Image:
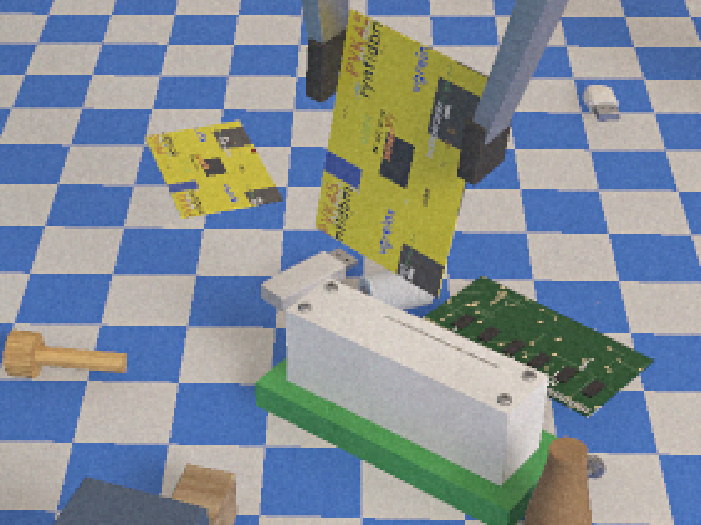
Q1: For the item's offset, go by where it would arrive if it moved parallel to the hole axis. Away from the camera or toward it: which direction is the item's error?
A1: Toward the camera.

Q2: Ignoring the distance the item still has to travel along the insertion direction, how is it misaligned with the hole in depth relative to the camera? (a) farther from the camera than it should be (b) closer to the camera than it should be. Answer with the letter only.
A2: b

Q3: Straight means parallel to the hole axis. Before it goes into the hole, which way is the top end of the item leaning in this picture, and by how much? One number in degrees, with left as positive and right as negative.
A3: -8°

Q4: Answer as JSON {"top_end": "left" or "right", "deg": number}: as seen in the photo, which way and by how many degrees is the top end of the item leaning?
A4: {"top_end": "right", "deg": 8}

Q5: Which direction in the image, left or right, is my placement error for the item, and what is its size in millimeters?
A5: Left, 25.0 mm

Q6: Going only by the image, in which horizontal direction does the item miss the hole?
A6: Leftward

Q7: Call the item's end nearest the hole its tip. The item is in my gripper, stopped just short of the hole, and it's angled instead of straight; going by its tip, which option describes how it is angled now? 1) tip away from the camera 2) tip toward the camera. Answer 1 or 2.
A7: 1

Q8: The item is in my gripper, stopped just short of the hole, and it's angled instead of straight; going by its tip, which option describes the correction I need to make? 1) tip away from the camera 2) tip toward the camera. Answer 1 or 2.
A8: 2
